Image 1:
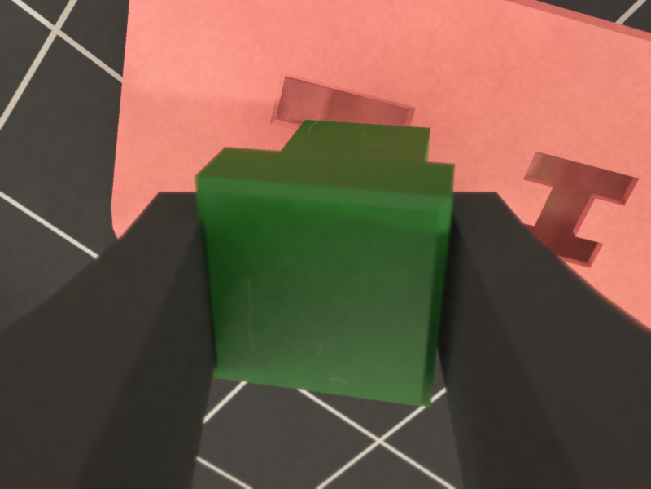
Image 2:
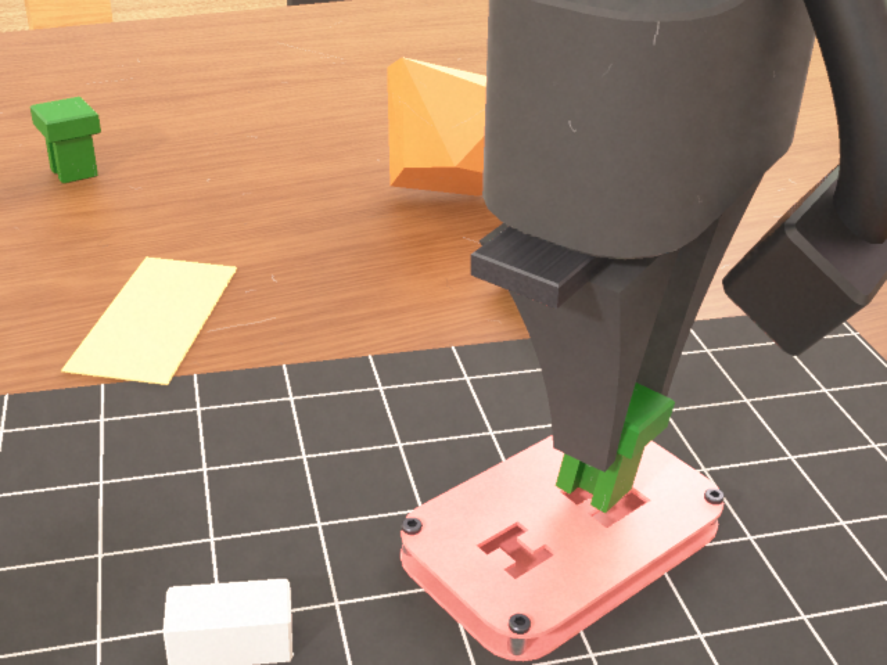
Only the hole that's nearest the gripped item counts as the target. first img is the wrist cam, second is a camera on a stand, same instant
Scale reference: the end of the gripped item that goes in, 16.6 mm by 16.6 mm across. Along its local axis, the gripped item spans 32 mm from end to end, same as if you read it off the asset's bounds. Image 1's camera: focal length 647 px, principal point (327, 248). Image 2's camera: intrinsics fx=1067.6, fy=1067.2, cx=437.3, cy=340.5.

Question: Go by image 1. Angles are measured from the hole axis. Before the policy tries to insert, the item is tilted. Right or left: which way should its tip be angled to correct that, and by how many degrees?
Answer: Left, 8.6 degrees

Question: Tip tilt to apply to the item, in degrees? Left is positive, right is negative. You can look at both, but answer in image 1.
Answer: +8.6°

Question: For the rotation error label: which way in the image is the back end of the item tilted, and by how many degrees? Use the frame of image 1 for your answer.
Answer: Left, 8.6°

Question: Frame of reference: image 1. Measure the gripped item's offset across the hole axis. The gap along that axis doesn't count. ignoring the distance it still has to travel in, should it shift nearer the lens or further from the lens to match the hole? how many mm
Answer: nearer the lens, 1.8 mm

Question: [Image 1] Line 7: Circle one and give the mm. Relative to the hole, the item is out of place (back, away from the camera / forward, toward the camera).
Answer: Back, away from the camera, 1.8 mm

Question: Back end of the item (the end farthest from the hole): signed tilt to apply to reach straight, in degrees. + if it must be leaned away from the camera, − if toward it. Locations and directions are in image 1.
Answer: 2.3°

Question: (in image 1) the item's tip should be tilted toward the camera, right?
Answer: yes

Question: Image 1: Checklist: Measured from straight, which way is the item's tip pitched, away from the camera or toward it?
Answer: The tip is pitched 2.3° away from the camera.

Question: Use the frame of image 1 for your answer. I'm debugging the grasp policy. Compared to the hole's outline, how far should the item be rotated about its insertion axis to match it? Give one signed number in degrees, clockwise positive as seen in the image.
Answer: 14.2°

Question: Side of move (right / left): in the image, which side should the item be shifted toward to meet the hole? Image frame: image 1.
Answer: Left

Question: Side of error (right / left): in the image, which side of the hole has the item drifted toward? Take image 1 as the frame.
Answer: Right

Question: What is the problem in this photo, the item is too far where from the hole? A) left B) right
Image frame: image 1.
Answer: B
